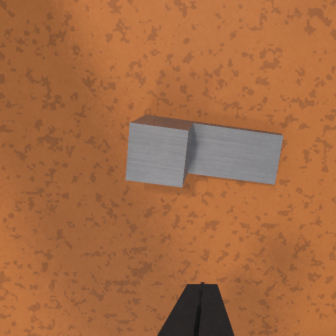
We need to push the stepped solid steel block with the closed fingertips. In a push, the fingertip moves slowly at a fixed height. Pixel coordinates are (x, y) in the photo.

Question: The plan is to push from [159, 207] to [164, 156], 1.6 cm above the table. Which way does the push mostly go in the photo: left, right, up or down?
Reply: up

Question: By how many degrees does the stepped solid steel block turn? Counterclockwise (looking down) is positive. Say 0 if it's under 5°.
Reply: -14
